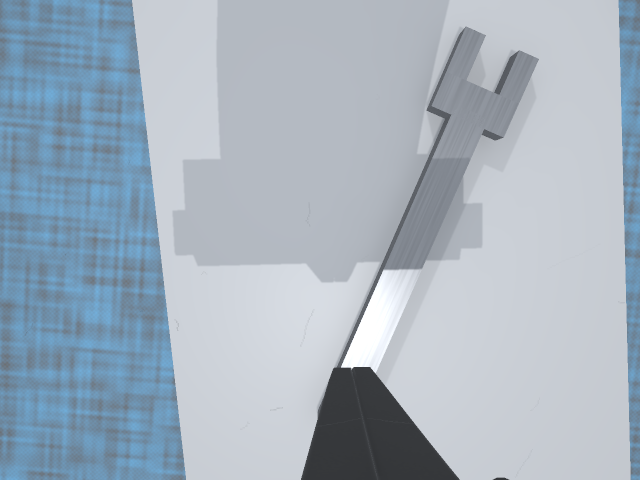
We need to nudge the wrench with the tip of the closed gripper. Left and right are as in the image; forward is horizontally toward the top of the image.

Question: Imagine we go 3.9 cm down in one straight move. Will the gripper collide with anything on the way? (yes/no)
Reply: no
